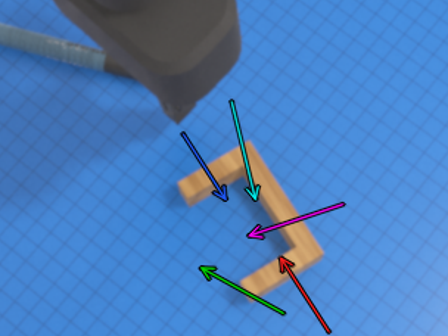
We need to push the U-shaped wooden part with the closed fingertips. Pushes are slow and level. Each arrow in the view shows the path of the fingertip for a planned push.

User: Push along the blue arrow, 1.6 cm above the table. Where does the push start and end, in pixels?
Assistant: From [183, 133] to [225, 199]

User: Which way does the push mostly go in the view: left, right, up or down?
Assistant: down

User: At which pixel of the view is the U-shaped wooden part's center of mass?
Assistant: [260, 215]

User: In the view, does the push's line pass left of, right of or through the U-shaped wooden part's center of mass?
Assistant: Left of it

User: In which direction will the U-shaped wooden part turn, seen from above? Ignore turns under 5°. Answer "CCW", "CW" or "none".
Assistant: CCW
